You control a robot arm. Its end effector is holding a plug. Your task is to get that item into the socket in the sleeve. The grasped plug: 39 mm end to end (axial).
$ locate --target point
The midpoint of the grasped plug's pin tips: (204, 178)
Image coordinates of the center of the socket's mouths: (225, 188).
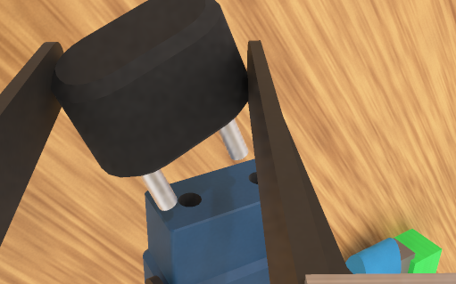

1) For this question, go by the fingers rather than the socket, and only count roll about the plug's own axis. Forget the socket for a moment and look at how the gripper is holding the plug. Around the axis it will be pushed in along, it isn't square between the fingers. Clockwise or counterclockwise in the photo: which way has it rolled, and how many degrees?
counterclockwise, 29.5 degrees
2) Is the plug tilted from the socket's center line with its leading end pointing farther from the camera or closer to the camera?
Farther
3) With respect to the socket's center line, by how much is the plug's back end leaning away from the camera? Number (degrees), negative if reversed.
-9.8
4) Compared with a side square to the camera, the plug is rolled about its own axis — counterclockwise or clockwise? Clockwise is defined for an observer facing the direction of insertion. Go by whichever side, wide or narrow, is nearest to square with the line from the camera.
Counterclockwise
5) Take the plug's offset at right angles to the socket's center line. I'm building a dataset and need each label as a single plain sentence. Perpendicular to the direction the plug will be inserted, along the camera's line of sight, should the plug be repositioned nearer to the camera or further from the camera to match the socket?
It should be repositioned further from the camera.
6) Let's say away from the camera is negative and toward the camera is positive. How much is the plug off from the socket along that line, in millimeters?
+10 mm
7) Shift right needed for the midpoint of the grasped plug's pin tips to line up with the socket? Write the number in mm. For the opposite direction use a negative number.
+5
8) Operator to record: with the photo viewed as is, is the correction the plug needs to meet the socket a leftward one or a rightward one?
Rightward
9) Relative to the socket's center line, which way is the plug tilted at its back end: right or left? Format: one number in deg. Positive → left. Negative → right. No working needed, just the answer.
+19.6
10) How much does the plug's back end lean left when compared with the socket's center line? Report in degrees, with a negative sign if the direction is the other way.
+19.6
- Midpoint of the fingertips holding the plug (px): (156, 62)
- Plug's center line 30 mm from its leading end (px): (150, 72)
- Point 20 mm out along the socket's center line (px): (225, 115)
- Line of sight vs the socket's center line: 54.2°
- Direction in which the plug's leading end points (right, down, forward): [0.34, 0.77, 0.53]
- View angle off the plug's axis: 49.0°
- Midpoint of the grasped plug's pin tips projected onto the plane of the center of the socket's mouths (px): (205, 214)
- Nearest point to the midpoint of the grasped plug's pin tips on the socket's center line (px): (225, 154)
